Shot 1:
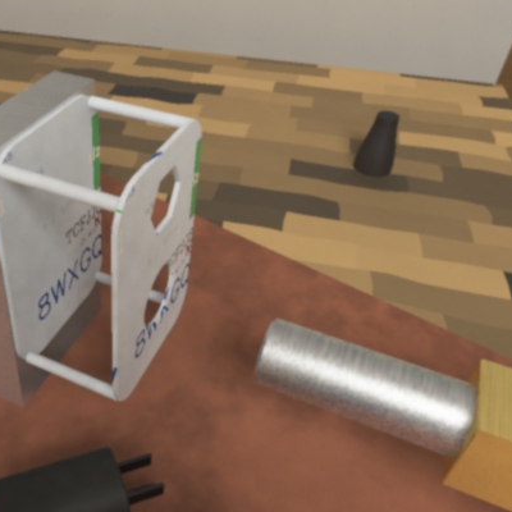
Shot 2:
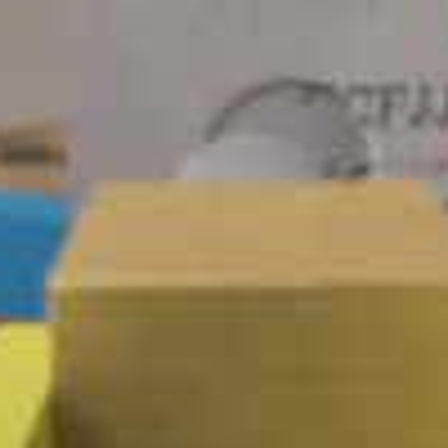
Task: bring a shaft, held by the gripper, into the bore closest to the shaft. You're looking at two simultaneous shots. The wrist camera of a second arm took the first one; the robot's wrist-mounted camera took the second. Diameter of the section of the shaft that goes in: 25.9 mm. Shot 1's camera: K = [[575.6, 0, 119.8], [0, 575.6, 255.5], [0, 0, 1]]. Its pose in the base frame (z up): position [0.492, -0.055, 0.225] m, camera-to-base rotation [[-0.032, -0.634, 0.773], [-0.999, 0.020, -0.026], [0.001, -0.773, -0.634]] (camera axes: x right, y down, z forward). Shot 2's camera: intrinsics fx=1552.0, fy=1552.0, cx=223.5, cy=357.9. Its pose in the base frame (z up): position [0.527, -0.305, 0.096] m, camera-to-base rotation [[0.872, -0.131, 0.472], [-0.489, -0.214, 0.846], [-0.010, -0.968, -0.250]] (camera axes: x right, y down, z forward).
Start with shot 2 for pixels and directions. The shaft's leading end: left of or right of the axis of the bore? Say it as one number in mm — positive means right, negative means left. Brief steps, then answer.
Leading end at (251, 222), bore at (291, 171)
Gap along the axis ≈ 46.8 mm
Pushed straight in, it lands at (247, 177)
Its miss has a component of 44.8 px left
Scale that way ≈ 5.8 px/mm
Offset = 44.8 / 5.8 = 7.7 mm
Answer: -7.7

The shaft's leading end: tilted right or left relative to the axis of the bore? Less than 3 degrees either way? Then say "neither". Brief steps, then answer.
Leading end at (251, 222)
50 mm back along its center line: (257, 296)
If it were straight, that would be at (257, 296)
The difference has a component of 0.0 px right
At about 8.91 px/mm, that's 0.0 / 8.91 = 0.0 mm
Its tail end leans asin(0.0 / 50) = 0° that way
Answer: neither
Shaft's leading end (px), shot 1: (263, 349)
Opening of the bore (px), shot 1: (160, 295)
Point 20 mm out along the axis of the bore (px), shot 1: (205, 311)
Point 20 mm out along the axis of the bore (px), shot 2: (296, 188)
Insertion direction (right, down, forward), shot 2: [0.00, -0.25, 0.97]
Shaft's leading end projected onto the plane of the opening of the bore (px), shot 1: (152, 308)
